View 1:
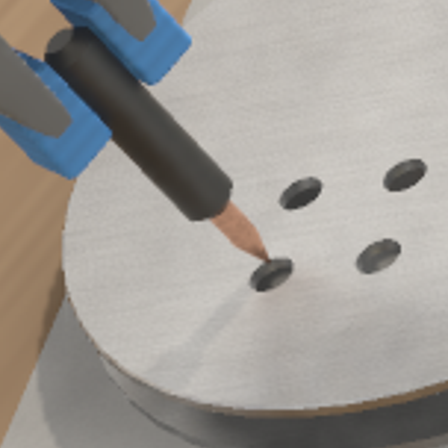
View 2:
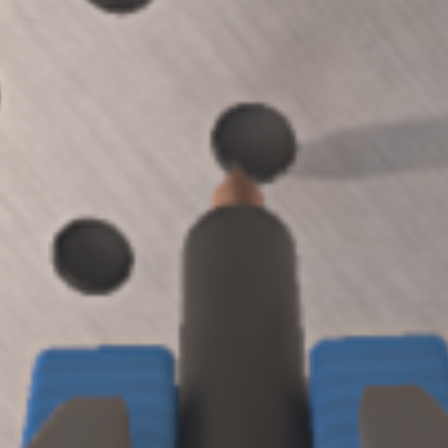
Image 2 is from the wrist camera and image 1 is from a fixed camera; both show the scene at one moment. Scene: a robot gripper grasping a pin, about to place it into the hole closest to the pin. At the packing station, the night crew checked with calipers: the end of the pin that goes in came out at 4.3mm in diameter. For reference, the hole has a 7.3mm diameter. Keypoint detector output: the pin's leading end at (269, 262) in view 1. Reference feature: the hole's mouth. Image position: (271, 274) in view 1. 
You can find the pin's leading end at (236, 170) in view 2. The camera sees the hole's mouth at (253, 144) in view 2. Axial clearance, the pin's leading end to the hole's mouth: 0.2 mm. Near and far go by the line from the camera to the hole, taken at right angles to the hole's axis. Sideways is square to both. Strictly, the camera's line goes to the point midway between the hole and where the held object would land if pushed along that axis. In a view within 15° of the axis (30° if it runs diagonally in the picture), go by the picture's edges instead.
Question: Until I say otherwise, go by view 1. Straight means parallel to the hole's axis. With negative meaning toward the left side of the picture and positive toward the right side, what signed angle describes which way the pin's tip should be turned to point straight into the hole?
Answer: -12°
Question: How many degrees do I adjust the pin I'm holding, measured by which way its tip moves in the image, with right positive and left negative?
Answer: -12°
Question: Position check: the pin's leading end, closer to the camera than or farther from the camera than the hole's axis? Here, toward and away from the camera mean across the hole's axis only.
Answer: farther
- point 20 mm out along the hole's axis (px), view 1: (217, 176)
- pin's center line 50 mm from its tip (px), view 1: (68, 50)
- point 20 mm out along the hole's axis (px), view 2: (206, 231)
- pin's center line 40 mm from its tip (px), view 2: (245, 421)
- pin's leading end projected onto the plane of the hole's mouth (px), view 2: (236, 169)
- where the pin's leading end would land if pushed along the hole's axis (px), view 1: (270, 263)
